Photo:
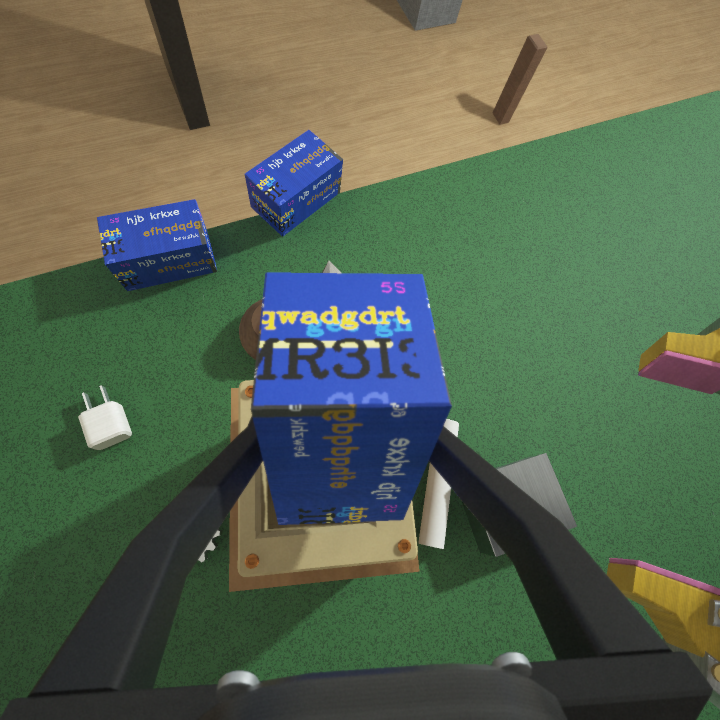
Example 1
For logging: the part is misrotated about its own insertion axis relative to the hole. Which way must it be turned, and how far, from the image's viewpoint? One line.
counterclockwise 3 degrees
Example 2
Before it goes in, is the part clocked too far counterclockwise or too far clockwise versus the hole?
clockwise
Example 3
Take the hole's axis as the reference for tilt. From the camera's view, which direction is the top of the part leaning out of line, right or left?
Left
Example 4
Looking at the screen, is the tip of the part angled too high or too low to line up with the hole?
Too low
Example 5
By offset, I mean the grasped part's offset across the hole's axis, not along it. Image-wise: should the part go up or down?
Down
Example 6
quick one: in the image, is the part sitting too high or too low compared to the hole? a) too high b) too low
a
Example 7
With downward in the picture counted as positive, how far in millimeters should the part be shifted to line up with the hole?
+1 mm
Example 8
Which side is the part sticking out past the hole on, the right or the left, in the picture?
right
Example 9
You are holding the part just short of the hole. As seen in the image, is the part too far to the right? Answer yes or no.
Yes
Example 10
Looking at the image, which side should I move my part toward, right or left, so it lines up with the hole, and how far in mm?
Left, 9 mm
